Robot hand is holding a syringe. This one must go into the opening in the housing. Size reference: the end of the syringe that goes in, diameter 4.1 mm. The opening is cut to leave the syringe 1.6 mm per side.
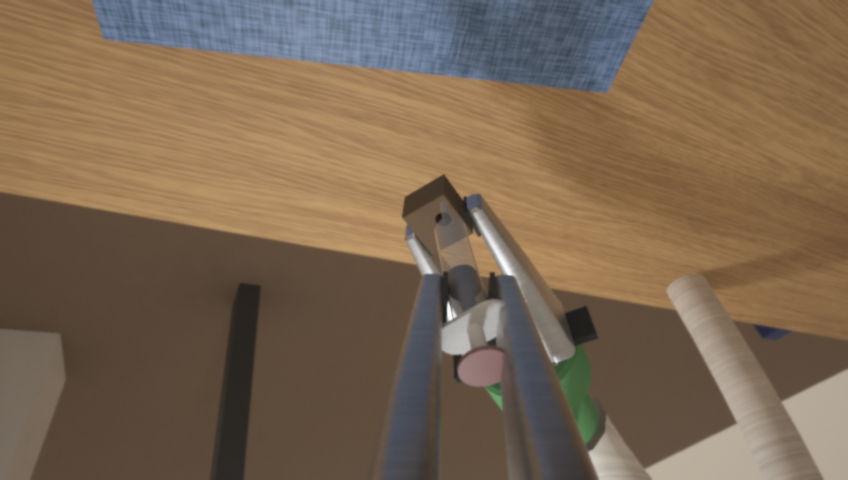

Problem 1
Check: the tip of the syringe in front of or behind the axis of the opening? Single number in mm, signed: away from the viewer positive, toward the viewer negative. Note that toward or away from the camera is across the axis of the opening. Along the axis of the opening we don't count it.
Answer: -11.4
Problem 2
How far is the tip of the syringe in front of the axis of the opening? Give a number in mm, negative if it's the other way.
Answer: 11.4
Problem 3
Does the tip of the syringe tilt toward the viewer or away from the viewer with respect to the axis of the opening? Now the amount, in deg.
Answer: 1 deg away
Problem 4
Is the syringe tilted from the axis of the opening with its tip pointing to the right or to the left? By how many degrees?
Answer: 8 deg left
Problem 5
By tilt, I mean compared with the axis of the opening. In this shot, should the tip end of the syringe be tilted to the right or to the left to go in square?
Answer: It should be tilted to the right.
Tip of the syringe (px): (443, 204)
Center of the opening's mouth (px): (443, 219)
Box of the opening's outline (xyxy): [435, 212, 451, 226]
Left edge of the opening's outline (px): (435, 219)
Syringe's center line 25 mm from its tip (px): (451, 236)
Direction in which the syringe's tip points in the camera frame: [-0.11, -0.57, 0.82]
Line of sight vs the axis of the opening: 32 deg
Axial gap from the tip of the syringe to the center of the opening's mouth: 6.0 mm
